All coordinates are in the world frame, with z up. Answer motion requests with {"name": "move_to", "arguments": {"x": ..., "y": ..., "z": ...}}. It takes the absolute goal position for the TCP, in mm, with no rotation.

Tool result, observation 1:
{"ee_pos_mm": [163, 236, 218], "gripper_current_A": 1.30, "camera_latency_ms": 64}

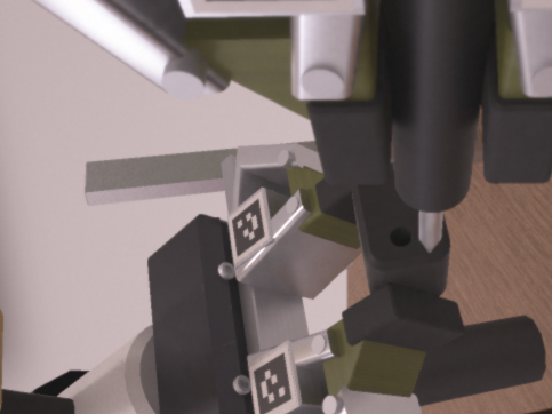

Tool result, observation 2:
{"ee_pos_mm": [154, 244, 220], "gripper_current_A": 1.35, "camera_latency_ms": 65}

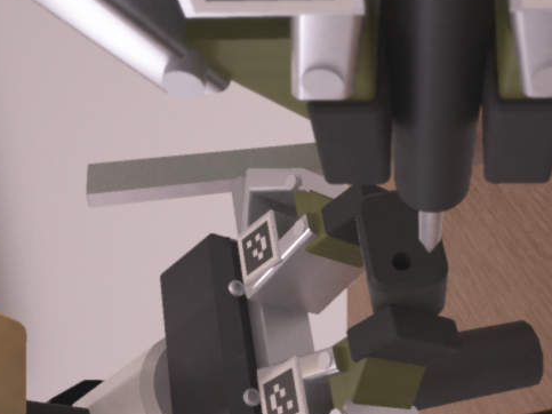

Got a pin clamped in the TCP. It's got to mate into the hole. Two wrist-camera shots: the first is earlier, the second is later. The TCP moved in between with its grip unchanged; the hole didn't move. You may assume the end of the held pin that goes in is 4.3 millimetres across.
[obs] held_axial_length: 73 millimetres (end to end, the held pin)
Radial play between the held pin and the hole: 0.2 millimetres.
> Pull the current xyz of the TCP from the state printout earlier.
[154, 244, 220]
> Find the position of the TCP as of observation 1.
[163, 236, 218]
